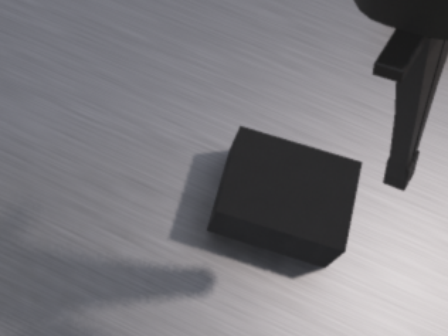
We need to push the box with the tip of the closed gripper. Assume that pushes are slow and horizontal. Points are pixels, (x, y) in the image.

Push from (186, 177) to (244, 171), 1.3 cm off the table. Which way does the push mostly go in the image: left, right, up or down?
right

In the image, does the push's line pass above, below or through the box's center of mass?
Above it

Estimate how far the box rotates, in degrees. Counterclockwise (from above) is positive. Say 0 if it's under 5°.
-15
